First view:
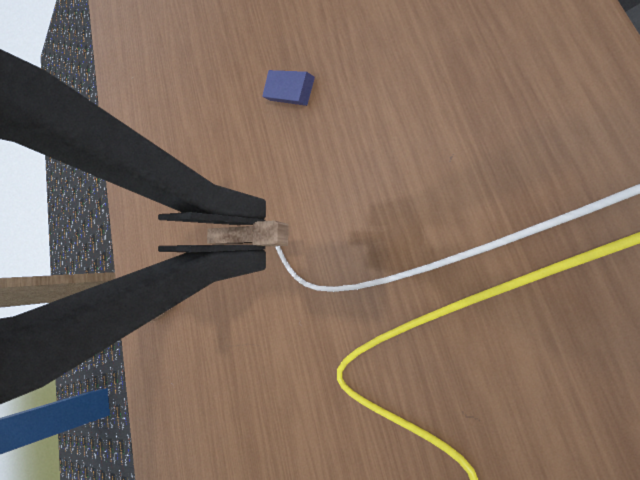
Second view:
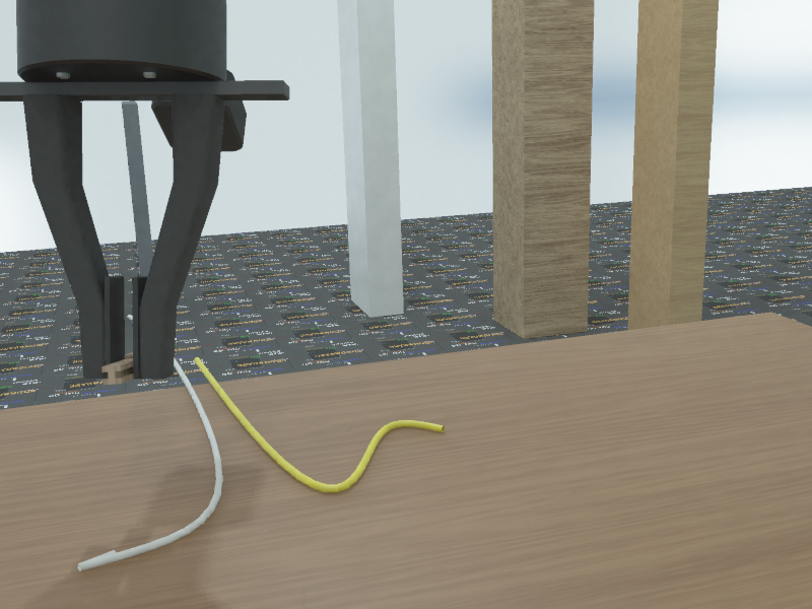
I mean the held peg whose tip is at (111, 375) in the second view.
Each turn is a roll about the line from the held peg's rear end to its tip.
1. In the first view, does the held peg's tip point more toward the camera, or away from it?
Away

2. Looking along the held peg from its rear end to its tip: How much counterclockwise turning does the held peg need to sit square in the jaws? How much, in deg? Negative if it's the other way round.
+5
